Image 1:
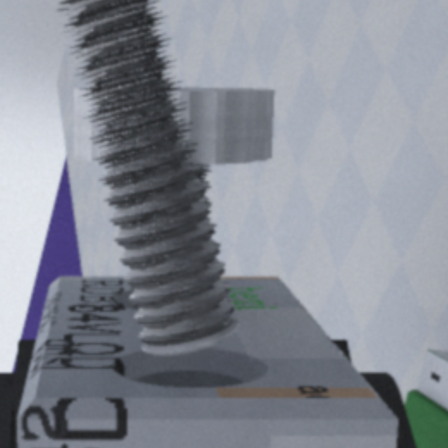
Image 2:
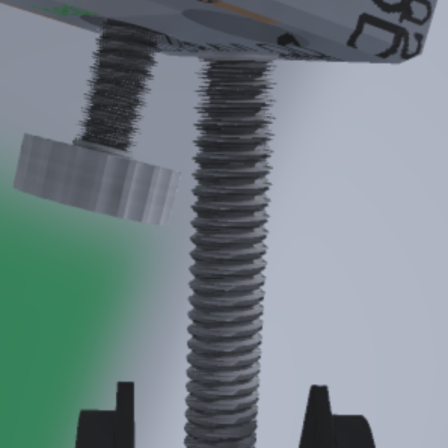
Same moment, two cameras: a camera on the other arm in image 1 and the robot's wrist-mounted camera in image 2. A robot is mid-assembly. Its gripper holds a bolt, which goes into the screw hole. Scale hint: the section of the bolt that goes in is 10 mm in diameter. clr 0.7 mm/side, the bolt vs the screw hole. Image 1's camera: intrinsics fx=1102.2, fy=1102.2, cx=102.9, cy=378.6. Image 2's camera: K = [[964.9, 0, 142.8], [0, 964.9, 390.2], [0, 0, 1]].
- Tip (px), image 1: (191,340)
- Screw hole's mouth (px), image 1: (189,366)
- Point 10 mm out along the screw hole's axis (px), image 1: (191,265)
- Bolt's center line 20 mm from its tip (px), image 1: (142,137)
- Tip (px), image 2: (237,50)
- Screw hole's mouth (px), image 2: (245,28)
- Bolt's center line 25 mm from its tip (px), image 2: (228,261)
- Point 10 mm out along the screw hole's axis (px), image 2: (223,115)
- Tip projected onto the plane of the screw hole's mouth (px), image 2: (243,28)
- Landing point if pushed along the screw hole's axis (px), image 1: (190,365)
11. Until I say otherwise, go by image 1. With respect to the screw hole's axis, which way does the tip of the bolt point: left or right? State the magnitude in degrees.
14.3 degrees right
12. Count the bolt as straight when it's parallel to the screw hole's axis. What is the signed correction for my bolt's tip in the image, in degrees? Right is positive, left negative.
-14.3°
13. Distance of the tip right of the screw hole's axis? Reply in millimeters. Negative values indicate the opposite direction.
0.1
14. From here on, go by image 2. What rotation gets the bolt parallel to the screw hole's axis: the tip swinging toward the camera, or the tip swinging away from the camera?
Away
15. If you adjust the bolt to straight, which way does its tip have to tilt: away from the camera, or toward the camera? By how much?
Away from the camera, 7.4 degrees
